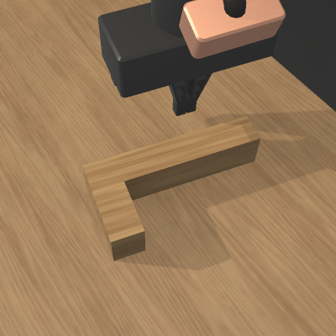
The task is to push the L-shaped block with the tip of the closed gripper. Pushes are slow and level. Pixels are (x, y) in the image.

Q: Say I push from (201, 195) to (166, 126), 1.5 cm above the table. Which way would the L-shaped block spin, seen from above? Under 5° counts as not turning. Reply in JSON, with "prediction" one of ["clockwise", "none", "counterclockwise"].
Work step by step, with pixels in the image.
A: In the image, it goes mostly up.
The center of mass is at (159, 176).
The push's line passes right of the center of mass.
Pushing up, right of the center of mass, turns it counterclockwise.
Answer: {"prediction": "counterclockwise"}
